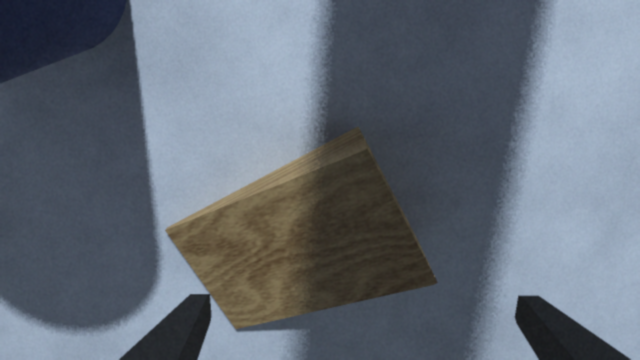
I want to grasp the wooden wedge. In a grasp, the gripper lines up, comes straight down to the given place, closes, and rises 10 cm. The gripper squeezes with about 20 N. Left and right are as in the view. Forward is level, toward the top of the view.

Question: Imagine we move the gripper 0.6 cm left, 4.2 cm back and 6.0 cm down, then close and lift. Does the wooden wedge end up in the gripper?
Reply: No

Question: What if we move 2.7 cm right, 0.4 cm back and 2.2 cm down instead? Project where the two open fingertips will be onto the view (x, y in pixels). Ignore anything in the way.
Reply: [331, 269] and [579, 270]

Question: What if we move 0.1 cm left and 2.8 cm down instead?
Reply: [229, 246] and [470, 247]

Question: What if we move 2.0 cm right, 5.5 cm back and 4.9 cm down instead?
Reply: [309, 356] and [494, 356]

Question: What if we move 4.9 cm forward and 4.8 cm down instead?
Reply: [236, 60] and [470, 61]

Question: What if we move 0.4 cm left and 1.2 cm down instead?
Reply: [204, 276] and [478, 278]

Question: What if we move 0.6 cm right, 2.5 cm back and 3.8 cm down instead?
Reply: [263, 301] and [473, 303]

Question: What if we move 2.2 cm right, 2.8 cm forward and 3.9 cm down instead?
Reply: [312, 139] and [549, 141]
